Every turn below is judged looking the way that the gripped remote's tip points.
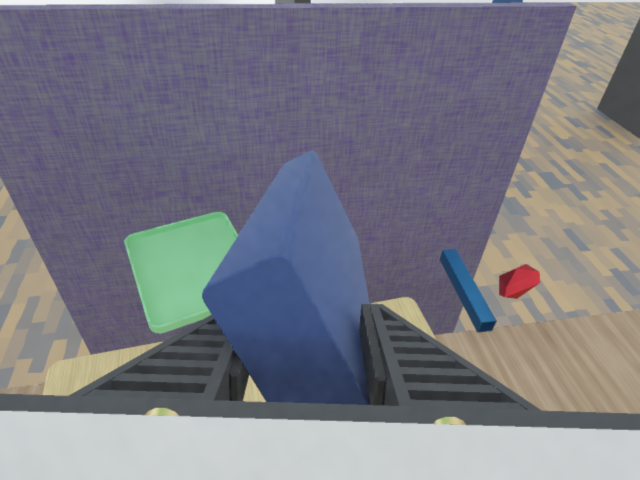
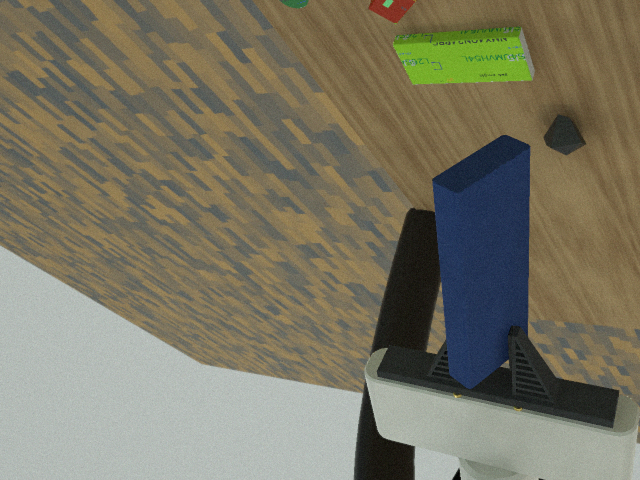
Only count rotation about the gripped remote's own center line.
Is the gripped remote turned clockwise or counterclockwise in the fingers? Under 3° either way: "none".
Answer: Counterclockwise
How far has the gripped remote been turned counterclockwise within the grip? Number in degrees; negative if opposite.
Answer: +28
